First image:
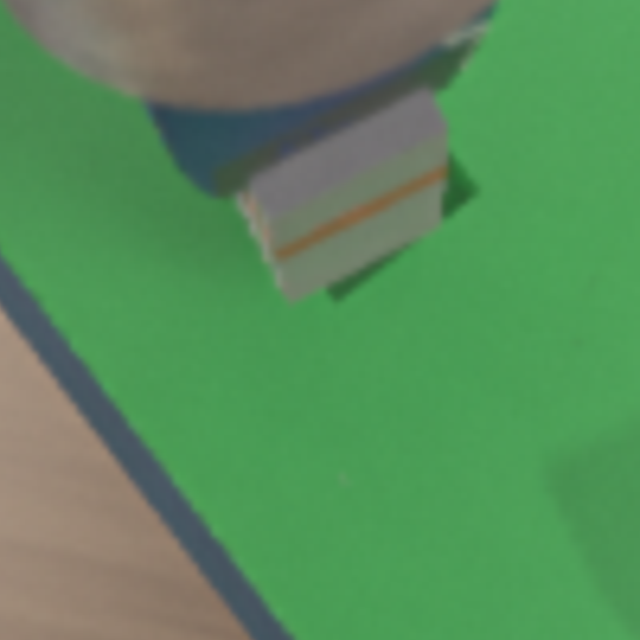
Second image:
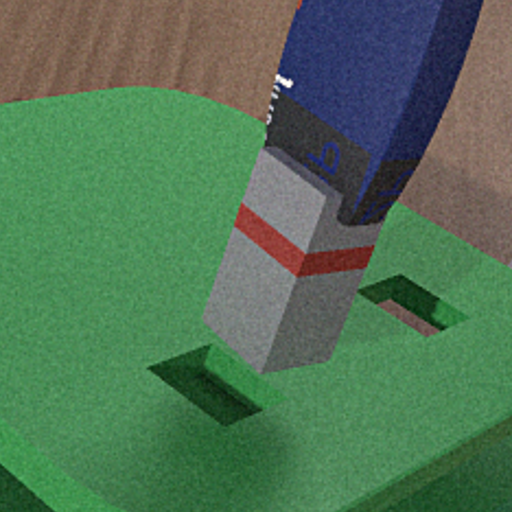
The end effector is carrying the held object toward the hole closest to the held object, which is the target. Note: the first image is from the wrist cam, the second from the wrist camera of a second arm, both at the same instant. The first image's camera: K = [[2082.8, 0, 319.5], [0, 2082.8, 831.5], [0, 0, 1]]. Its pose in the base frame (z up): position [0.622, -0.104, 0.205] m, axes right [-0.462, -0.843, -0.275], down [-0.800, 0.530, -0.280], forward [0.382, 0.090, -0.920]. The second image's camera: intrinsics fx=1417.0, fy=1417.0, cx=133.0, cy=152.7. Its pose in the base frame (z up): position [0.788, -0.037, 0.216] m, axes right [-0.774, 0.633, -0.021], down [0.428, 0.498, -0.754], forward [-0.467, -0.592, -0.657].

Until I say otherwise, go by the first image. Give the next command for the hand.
Roll the held object 11° anticlockwise, as seen from its back end. Shift the held object 1.6 mm to the right and 3.1 mm toward the top of the picture. Then push it straight in.
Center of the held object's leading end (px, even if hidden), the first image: (326, 192)
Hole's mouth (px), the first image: (353, 175)
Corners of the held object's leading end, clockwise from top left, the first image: (219, 157), (362, 83), (433, 228), (290, 301)
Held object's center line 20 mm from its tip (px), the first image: (316, 100)
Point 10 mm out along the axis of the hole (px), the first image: (350, 133)
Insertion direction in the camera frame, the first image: [0.03, -0.05, 1.00]
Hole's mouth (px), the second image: (217, 383)
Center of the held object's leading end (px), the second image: (264, 342)
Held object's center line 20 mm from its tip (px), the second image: (319, 193)
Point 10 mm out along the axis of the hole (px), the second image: (242, 313)
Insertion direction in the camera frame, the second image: [-0.27, 0.88, 0.39]
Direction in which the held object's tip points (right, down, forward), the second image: [-0.27, 0.88, 0.39]
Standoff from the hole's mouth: 7.5 mm
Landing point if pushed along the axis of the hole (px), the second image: (245, 394)
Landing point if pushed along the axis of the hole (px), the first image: (329, 221)
